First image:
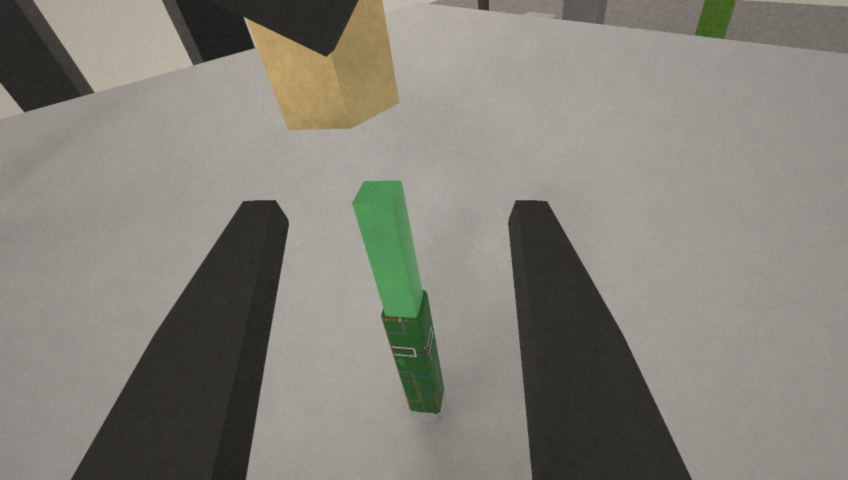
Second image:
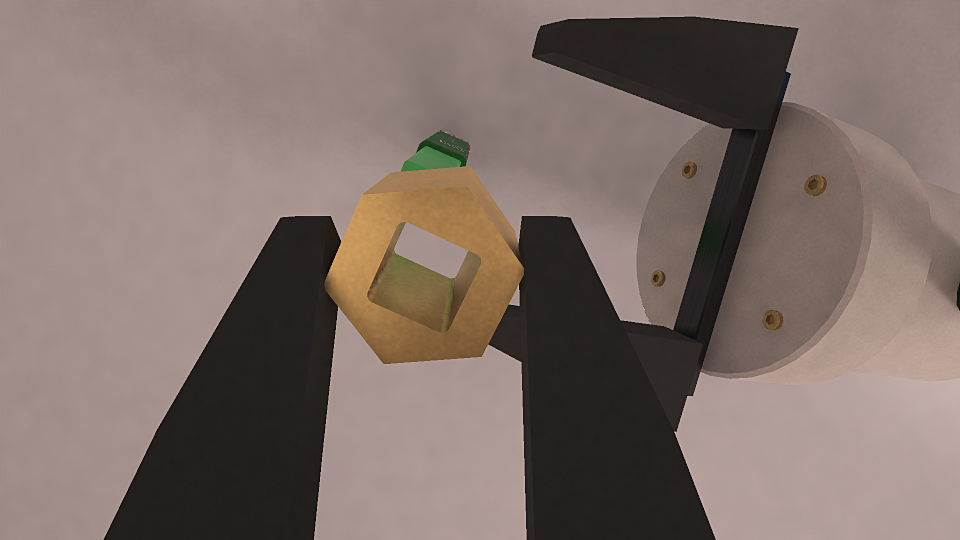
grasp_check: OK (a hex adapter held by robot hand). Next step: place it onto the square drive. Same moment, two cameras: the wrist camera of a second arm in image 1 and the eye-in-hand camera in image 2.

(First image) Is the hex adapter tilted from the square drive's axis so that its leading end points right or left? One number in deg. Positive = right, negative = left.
0.0
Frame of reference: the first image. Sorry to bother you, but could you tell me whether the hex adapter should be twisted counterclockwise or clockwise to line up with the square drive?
Counterclockwise
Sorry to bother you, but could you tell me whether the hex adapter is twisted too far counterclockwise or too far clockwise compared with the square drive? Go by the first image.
Clockwise
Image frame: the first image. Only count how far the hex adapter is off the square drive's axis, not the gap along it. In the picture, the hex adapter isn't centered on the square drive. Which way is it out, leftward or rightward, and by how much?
Leftward, 3.9 mm
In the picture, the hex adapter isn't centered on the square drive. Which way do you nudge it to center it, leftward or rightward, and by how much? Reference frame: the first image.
Rightward, 3.9 mm
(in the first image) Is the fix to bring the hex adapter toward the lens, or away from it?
Away from the lens, 5.9 mm.
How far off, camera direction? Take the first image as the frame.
5.9 mm too close to the camera.
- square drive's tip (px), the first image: (377, 192)
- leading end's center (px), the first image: (340, 105)
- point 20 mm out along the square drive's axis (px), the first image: (362, 130)
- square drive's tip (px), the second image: (420, 194)
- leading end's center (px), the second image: (437, 236)
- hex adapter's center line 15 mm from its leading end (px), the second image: (431, 254)
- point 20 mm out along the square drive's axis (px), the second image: (411, 208)
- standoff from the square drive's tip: 29.8 mm
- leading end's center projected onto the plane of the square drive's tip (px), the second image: (445, 210)
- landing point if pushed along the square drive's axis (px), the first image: (367, 206)
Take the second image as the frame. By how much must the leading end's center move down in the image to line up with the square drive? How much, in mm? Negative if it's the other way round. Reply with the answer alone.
-3.8
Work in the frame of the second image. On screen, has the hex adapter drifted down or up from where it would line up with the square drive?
Down
